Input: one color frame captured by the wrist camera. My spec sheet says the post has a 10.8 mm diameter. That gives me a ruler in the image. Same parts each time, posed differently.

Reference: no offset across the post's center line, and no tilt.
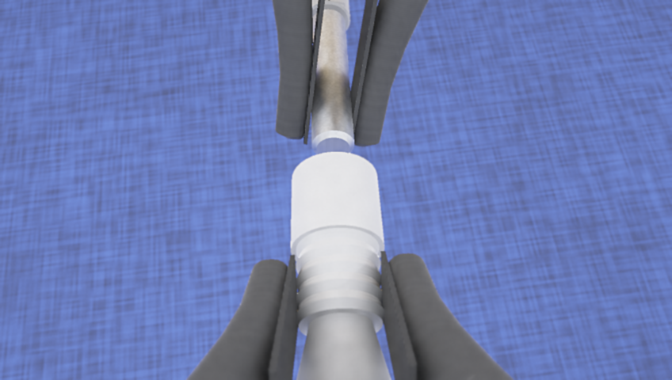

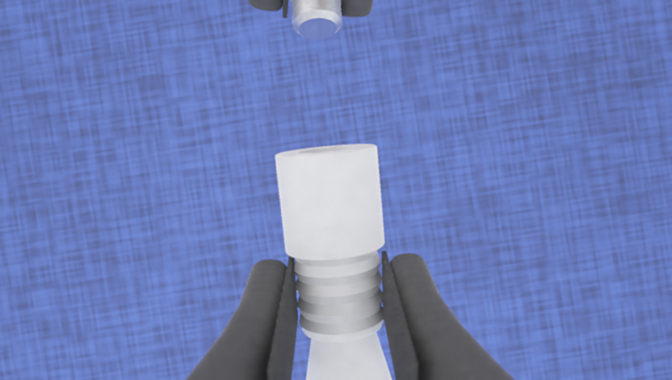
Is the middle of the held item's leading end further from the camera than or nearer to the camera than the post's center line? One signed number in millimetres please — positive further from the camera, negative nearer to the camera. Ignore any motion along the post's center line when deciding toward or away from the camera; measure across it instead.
-1.5

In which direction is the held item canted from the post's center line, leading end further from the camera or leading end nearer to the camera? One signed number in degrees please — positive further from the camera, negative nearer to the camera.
-23.8
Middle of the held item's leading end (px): [325, 149]

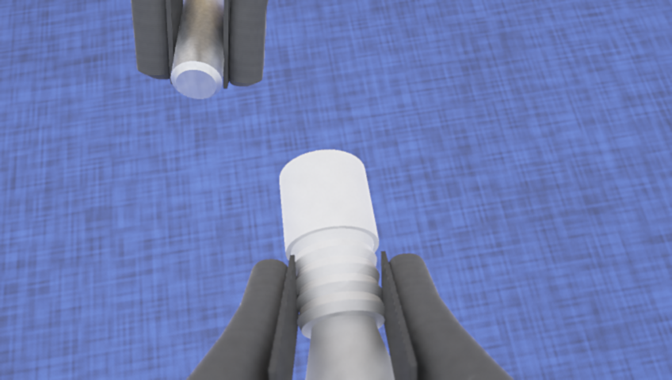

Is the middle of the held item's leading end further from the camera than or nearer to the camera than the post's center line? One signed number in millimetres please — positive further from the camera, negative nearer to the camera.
18.0

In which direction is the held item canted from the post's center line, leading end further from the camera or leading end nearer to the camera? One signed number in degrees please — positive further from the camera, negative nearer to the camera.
-1.5
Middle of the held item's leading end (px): [322, 175]

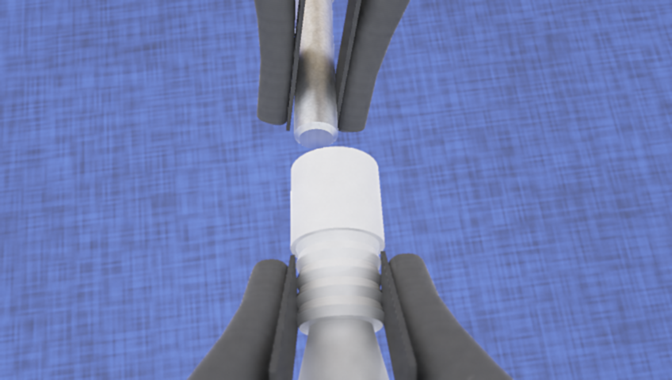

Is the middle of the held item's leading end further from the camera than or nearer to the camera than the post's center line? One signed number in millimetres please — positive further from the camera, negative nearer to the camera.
0.0

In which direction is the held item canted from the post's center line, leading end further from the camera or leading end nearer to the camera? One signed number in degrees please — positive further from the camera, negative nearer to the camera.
0.0
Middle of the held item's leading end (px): [334, 170]

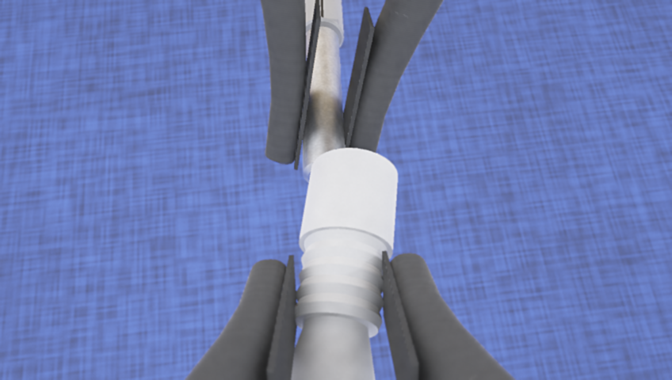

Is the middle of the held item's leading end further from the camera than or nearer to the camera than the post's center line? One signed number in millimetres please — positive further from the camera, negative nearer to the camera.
-3.8

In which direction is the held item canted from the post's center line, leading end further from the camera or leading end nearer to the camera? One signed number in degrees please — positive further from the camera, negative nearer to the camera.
-3.4
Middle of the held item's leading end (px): [354, 173]

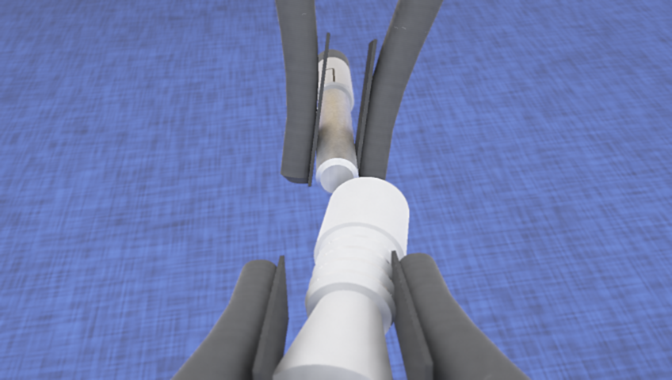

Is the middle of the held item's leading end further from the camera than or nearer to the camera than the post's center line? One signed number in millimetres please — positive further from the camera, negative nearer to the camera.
8.5
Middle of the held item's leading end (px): [368, 211]

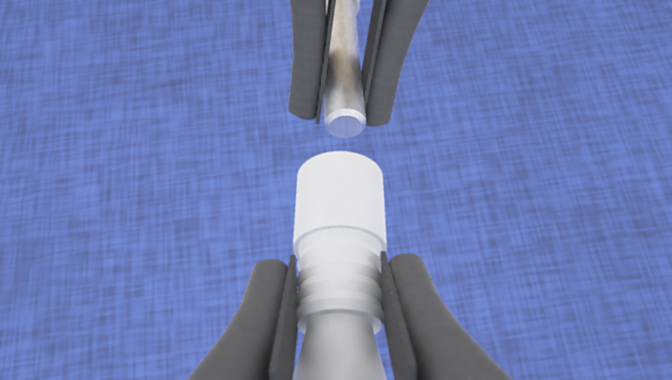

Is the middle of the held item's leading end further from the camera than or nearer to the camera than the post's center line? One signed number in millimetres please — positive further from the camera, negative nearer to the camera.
0.2

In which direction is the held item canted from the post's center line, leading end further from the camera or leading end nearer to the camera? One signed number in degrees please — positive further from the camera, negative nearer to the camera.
-0.4
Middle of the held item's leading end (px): [340, 178]

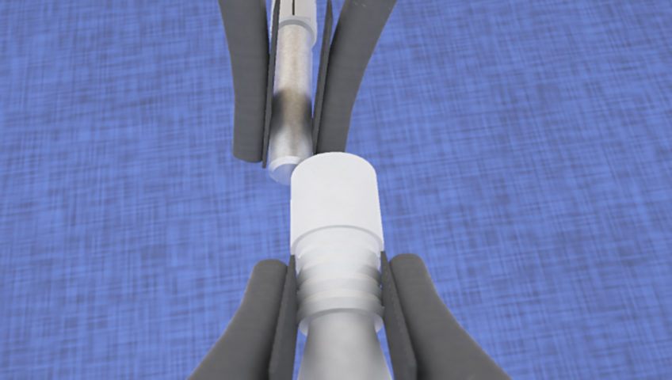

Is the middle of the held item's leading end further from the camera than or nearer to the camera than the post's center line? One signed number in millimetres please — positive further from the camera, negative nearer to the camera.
1.2

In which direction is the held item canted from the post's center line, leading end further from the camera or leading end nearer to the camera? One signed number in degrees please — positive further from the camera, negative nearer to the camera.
0.4
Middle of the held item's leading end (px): [333, 179]
